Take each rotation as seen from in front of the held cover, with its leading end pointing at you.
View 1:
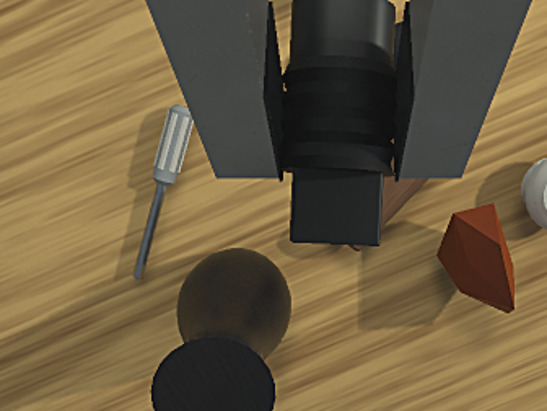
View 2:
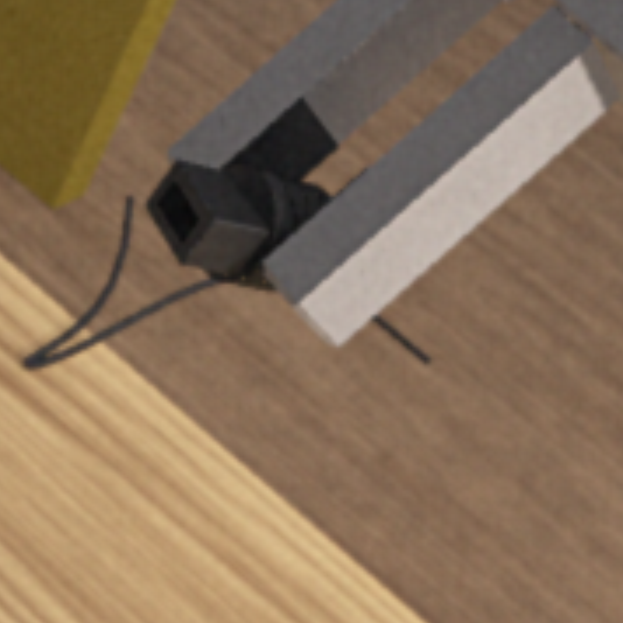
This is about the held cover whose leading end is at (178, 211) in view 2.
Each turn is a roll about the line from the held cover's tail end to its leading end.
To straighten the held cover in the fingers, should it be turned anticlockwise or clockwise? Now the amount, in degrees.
Anticlockwise, 6°
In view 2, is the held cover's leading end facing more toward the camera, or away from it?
Toward
